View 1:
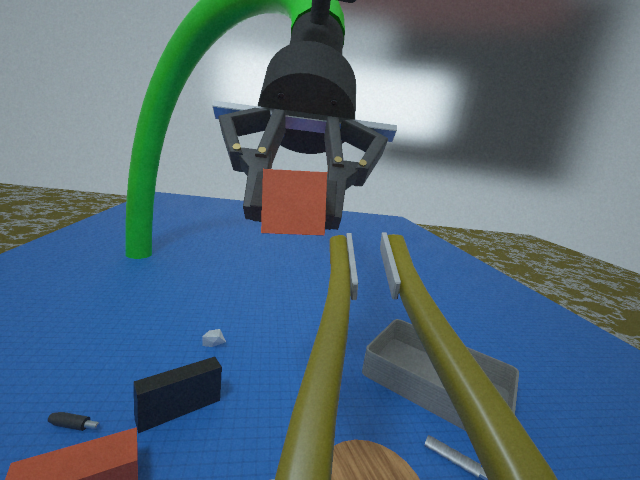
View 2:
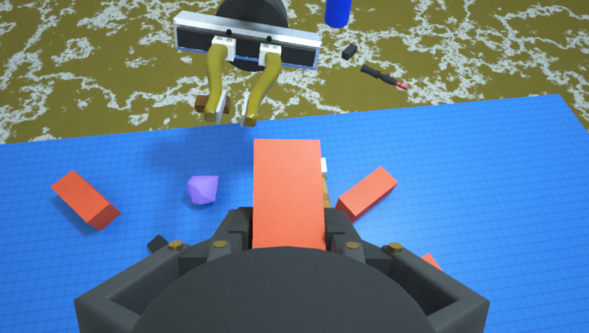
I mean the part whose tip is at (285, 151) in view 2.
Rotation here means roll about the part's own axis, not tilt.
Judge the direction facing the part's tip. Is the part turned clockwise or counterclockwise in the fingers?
Counterclockwise
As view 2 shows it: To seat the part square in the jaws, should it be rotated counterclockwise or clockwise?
Counterclockwise
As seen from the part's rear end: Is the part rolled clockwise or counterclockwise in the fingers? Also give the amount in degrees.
4 degrees clockwise
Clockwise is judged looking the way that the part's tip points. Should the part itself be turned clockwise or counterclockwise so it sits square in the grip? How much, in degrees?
4 degrees counterclockwise
